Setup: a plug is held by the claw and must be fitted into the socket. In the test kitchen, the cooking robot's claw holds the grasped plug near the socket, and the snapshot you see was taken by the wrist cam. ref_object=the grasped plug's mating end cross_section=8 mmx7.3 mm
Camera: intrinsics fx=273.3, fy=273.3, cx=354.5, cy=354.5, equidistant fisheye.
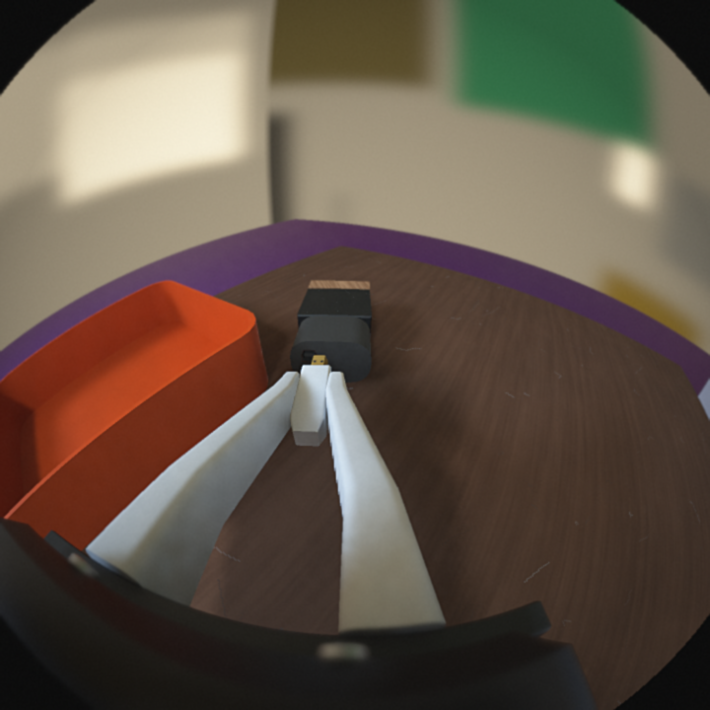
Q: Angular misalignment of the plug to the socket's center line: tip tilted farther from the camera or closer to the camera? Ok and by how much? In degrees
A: Farther, 3.8°
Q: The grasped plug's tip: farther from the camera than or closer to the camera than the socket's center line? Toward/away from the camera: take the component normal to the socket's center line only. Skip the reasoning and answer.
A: Closer
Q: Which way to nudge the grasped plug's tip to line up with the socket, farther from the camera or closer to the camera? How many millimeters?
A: Farther, 10 mm
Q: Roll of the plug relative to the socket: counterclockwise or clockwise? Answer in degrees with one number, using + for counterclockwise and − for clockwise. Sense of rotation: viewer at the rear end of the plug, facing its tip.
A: 1.5
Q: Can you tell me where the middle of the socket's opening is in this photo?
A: [309, 356]
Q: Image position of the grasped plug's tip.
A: [320, 361]
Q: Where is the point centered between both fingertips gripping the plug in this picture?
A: [315, 389]
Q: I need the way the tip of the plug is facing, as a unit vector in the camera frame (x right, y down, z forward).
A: [0.00, -0.54, 0.84]
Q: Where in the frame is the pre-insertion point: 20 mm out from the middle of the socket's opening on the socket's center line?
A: [303, 378]
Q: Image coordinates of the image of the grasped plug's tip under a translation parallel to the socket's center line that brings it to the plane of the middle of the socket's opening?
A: [323, 344]
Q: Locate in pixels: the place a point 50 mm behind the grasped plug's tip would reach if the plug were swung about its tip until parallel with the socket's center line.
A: [305, 440]
